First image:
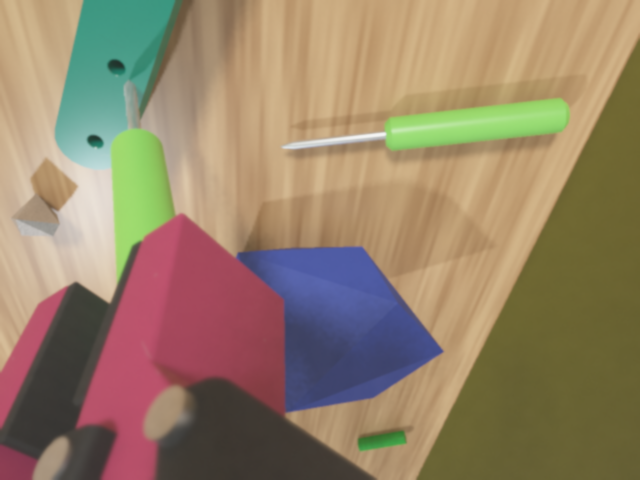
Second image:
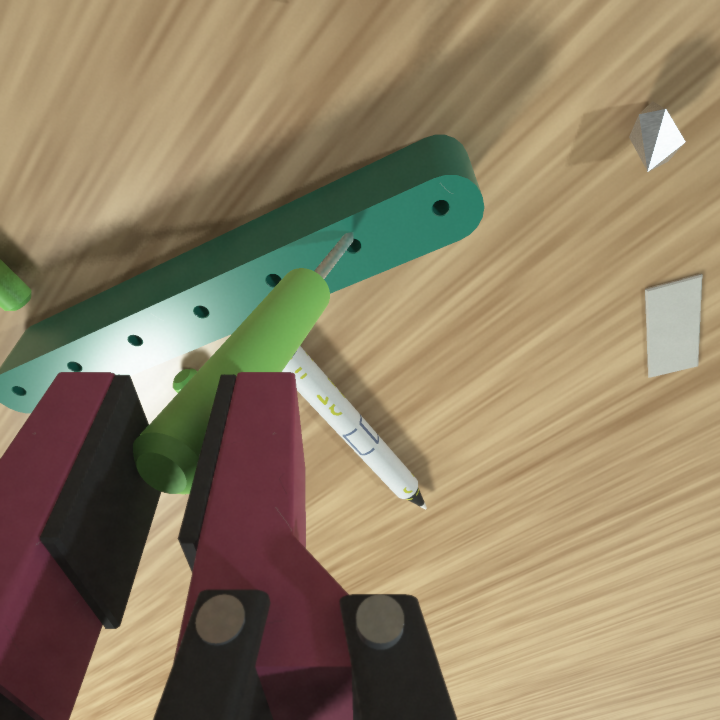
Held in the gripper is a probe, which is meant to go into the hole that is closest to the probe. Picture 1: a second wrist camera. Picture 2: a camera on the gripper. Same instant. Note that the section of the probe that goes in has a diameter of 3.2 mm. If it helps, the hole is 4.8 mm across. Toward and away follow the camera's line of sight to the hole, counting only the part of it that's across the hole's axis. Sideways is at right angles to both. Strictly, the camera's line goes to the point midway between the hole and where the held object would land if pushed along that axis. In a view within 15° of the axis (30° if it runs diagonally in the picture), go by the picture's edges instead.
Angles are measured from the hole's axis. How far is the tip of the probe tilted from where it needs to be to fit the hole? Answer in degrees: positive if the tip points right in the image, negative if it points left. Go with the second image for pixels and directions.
+15°

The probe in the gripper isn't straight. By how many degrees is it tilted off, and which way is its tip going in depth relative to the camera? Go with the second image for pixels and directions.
9°, tip away from the camera

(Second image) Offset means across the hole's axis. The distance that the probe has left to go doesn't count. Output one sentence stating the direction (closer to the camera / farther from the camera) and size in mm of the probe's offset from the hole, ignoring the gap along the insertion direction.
The probe is 4.7 mm closer to the camera.
